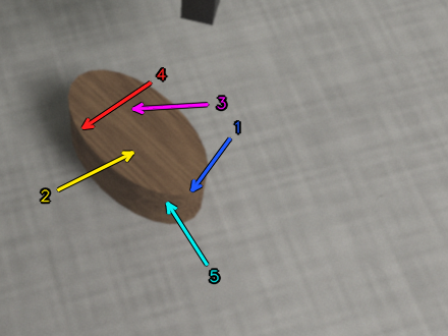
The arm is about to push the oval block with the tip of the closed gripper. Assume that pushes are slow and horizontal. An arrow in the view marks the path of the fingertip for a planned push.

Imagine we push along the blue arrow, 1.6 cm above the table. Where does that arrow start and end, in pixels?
From (229, 139) to (192, 190)

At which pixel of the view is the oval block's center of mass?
(136, 146)

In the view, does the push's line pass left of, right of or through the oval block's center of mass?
Right of it

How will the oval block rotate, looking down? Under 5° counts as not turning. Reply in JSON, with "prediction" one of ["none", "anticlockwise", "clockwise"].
{"prediction": "clockwise"}
